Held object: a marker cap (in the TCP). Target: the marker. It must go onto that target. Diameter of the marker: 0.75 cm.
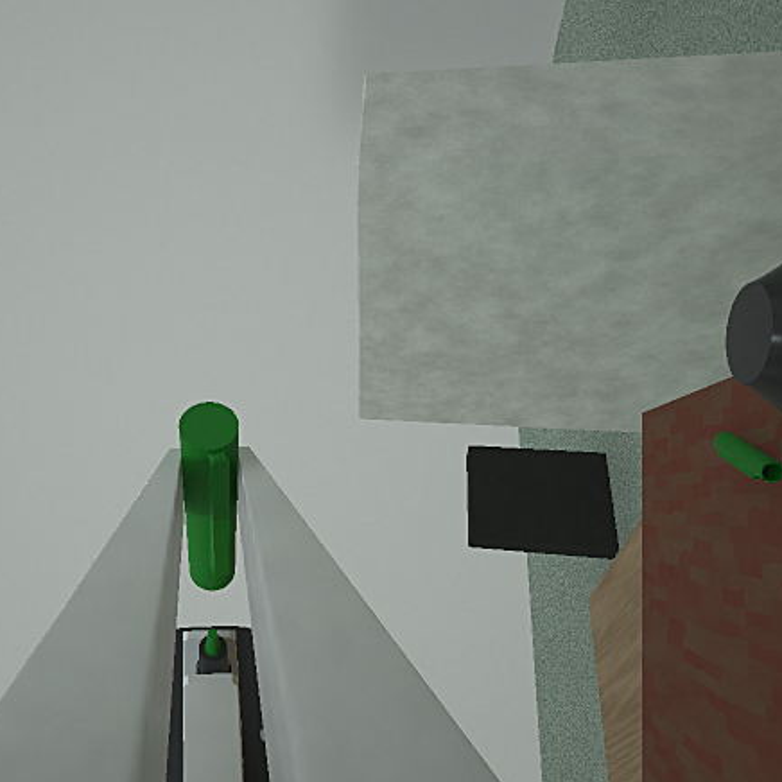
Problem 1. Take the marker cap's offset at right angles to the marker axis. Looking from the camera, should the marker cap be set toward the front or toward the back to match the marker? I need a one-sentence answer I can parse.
It should be set toward the front.
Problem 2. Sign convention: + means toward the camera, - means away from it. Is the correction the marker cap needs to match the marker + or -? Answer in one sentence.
The correction is +.
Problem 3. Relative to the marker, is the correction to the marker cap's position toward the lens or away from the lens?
Toward the lens
